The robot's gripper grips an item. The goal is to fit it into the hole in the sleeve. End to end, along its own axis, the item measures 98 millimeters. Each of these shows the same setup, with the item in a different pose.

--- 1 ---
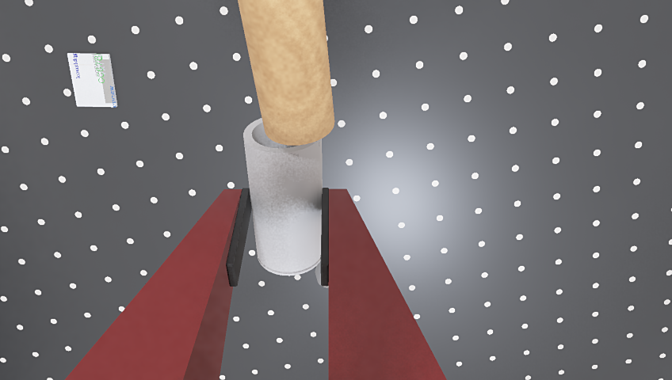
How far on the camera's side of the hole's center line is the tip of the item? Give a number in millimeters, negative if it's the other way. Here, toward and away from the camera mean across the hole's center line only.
+16.0
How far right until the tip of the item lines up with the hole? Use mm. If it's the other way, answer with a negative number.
-4.1
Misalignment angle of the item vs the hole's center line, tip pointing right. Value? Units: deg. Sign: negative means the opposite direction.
+5.2
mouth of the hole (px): [282, 132]
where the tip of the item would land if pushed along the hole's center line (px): [301, 165]
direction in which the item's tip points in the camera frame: [0.08, 0.75, 0.65]

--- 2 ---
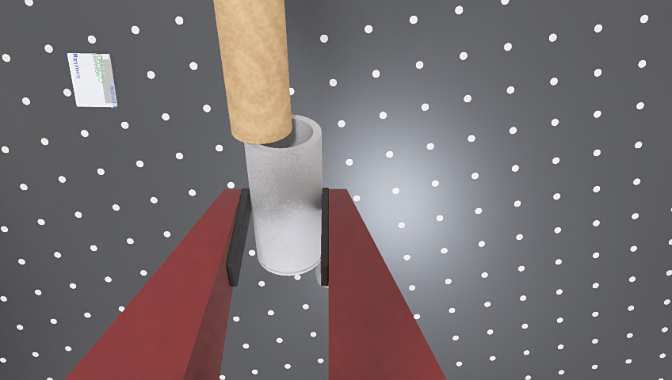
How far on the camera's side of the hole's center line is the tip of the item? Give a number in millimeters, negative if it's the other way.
-1.8
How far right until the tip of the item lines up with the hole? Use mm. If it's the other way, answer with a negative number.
+5.2
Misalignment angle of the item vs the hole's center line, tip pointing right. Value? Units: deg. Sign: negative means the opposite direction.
+0.4
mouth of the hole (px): [282, 132]
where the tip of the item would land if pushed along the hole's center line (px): [262, 130]
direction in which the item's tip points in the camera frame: [0.01, 0.82, 0.57]

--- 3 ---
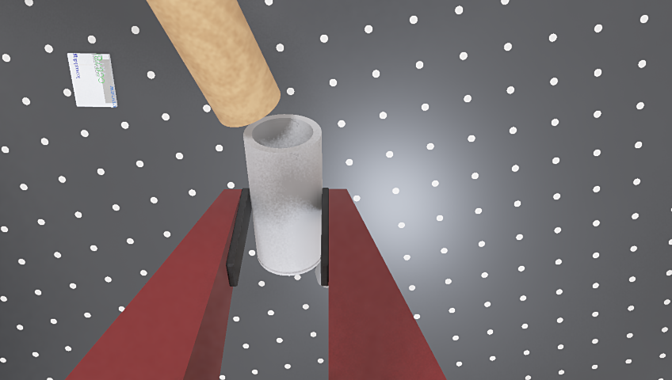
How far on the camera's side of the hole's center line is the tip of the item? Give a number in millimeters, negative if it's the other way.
+6.9
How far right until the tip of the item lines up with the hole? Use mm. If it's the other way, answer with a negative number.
+7.5
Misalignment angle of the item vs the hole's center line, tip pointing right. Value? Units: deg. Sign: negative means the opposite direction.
+19.2
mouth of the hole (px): [282, 132]
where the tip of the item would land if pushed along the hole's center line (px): [253, 148]
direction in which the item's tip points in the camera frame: [0.31, 0.67, 0.68]

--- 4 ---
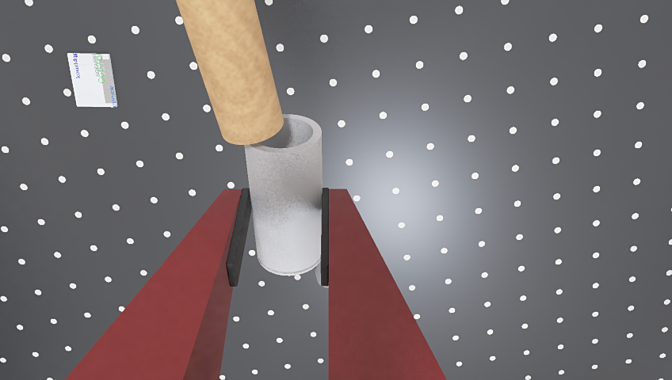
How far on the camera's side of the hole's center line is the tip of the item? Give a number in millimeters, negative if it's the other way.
+2.5
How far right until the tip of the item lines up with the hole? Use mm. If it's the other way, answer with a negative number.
+7.3
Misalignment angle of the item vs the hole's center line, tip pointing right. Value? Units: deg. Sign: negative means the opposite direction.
+9.0
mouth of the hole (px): [282, 132]
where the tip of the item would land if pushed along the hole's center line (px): [254, 139]
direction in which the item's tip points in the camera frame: [0.15, 0.77, 0.63]

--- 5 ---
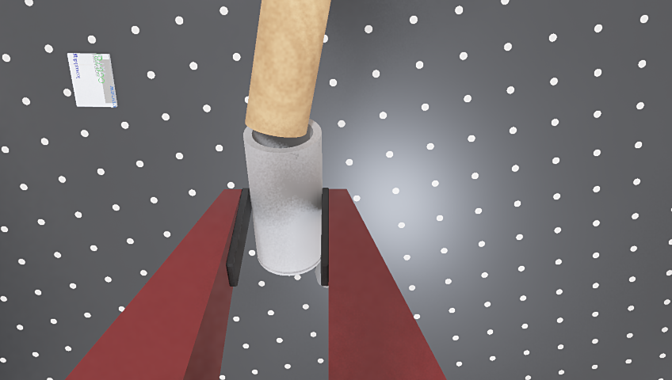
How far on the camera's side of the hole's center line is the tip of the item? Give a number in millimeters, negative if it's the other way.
+1.5
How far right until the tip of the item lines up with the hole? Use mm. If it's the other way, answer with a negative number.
+1.5
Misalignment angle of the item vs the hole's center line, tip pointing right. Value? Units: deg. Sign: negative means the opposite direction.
-12.7
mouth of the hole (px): [282, 132]
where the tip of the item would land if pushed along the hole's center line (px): [276, 135]
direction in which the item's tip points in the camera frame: [-0.20, 0.91, 0.37]

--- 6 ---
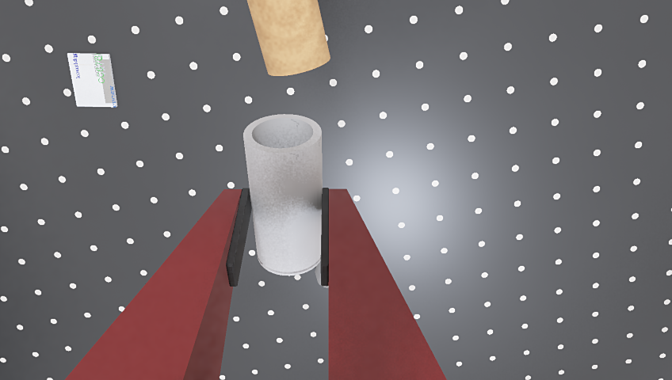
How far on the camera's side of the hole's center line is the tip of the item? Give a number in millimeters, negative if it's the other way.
-2.3
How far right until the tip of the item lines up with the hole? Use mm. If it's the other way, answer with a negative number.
-4.9
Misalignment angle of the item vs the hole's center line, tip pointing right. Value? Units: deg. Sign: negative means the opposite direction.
+11.8
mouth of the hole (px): [282, 132]
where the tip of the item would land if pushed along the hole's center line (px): [301, 127]
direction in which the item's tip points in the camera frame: [0.22, 0.86, 0.47]

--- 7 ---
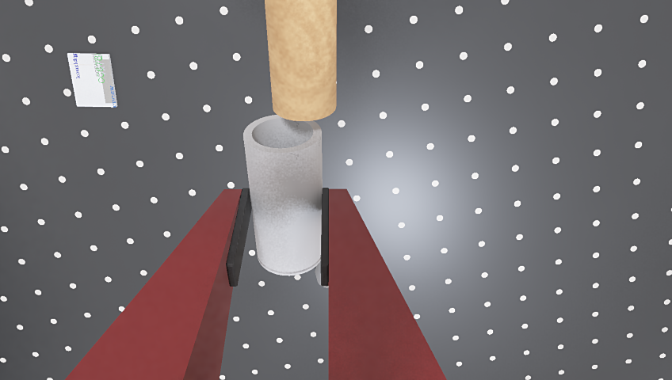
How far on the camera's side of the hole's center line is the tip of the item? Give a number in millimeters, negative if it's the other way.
+2.2
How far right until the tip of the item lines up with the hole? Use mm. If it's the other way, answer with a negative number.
-5.8
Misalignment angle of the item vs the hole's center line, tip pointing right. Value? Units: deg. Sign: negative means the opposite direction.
0.0
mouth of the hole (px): [282, 132]
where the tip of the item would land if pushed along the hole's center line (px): [305, 135]
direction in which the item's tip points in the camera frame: [0.00, 0.81, 0.59]

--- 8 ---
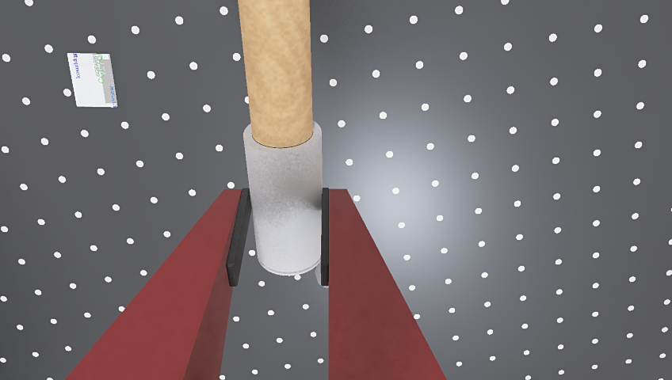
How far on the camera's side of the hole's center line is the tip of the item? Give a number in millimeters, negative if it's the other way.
0.0
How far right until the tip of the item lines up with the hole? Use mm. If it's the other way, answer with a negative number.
0.0
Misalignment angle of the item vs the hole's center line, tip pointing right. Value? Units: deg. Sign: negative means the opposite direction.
0.0
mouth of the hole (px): [282, 132]
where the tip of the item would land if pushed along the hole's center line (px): [282, 132]
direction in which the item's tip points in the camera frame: [0.00, 0.81, 0.59]
